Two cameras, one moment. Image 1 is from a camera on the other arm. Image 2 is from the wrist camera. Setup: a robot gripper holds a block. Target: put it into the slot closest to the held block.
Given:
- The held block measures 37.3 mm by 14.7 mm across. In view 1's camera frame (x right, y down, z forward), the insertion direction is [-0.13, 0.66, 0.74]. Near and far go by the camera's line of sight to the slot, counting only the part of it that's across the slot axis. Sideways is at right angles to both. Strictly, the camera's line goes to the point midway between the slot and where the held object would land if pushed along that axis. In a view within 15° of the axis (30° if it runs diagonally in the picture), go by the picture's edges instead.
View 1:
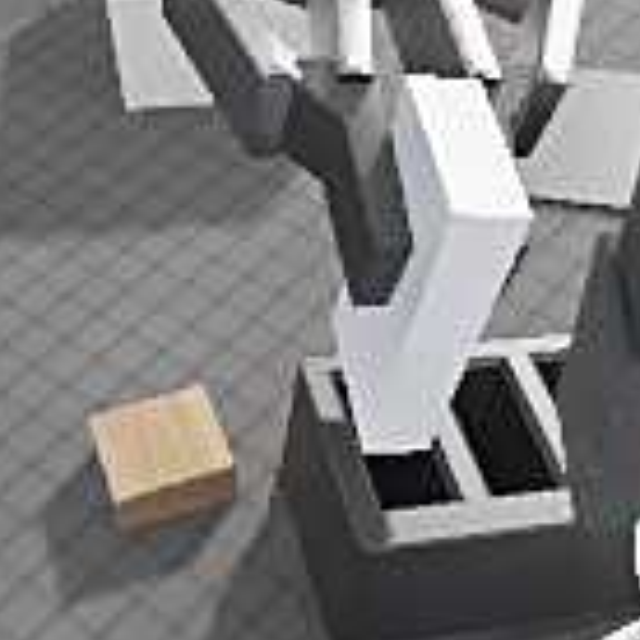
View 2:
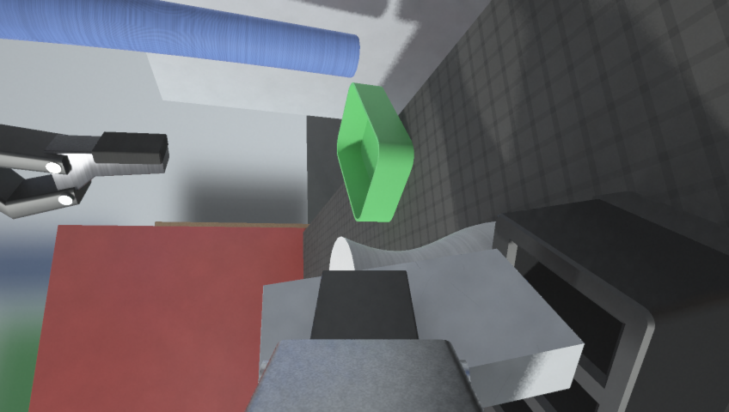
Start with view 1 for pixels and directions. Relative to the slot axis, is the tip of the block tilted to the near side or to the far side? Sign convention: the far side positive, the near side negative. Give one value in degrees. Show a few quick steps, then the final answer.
If it were straight, the block would be seen about 45° from end-on
It's seen about 42° from end-on
Its back end leans 45 - 42 = 3° to the near side, so its tip points to the far side
Final answer: 3
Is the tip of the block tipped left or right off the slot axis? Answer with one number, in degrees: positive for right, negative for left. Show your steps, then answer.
Tip at (377,384)
50 mm back along its center line: (438,221)
If it were straight, that would be at (423,208)
The difference has a component of 17.7 px right
At about 5.18 px/mm, that's 17.7 / 5.18 = 3.4 mm
Its back end leans asin(3.4 / 50) = 4° that way, so its tip points left
Final answer: -4
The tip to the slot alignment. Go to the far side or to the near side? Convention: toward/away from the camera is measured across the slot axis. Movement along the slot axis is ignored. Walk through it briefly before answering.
View 1: tip at (377,384), slot at (393,433)
View 2: tip at (529,309), slot at (550,303)
Let g be the gap along the axis, d the offset away from view 1's camera, and s the offset to the right in view 1
s ≈ -6.4 mm
In view 1 it looks 9.7 mm out along the axis: 0.68 g + 0.73 d + 0.01 s = 9.7
In view 2 it looks 5.5 mm out along the axis: 0.8 g - 0.18 d + 0.57 s = 5.5
Solving: g = 11.9 mm, d = 2.3 mm
Final answer: Near side
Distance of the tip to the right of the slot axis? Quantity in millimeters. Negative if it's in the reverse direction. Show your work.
Tip at (377,384), slot at (393,433)
Gap along the axis ≈ 12.0 mm
Pushed straight in, it lands at (368,419)
Its miss has a component of 27.7 px left
Scale that way ≈ 4.32 px/mm
Offset = 27.7 / 4.32 = 6.4 mm
Final answer: -6.4
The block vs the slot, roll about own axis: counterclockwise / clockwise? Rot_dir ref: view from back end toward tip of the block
Clockwise
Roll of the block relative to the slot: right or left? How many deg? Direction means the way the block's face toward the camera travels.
Left, 4°
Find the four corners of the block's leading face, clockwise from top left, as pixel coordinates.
(331,322), (391,322), (426,450), (362,452)
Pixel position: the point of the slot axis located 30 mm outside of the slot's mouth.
(419,341)
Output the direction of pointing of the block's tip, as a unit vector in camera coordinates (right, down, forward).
[-0.19, 0.60, 0.78]
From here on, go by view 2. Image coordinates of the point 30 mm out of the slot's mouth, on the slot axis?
(458,324)
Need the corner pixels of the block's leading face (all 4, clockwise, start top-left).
(497,248), (585,343), (570,387), (491,286)
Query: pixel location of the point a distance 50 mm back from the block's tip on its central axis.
(345,344)
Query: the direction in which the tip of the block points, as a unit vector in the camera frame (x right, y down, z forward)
[0.98, -0.13, 0.16]
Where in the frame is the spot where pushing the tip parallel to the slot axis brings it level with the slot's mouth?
(566,300)
